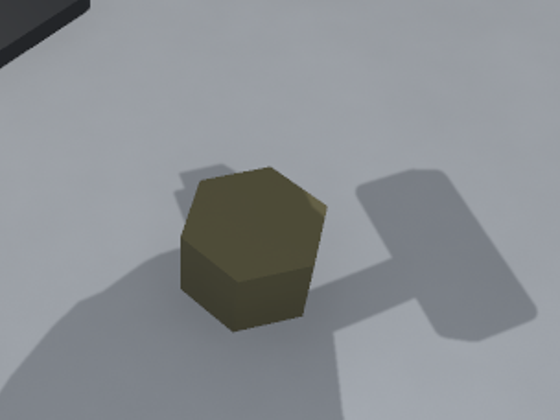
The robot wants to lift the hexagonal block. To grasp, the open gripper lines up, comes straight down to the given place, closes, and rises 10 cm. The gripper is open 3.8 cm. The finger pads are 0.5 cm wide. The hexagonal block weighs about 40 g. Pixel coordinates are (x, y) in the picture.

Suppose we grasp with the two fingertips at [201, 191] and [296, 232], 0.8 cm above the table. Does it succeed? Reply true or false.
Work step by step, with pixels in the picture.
Way in: a finger hits the hexagonal block at [302, 197].
Answer: false
